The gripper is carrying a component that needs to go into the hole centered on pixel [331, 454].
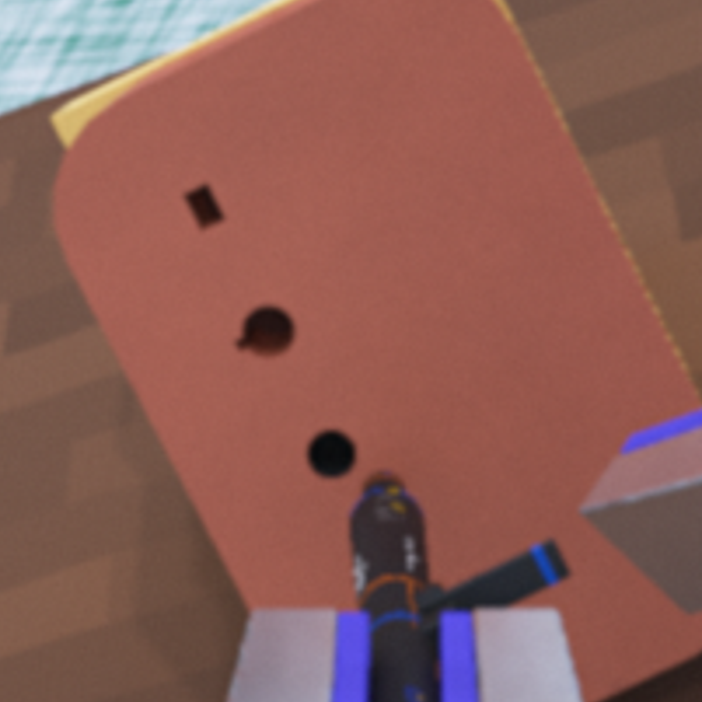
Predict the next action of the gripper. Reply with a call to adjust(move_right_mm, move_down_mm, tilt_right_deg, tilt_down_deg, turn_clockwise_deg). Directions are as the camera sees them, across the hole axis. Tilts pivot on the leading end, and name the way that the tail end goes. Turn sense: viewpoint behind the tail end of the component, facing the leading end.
adjust(-4.5, -3.0, -2, 0, 0)
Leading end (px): (383, 492)
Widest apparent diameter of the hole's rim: 51 px
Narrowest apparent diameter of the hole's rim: 49 px
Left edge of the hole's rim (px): (306, 454)
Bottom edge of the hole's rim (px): (331, 479)
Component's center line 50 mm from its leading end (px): (401, 669)
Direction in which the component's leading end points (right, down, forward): [-0.03, -0.12, 0.99]
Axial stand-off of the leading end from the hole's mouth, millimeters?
Unclear from nearly end-on: about 0 to 12 mm. A look from the side would help.
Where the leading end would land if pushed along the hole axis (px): (383, 488)
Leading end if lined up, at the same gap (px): (331, 458)
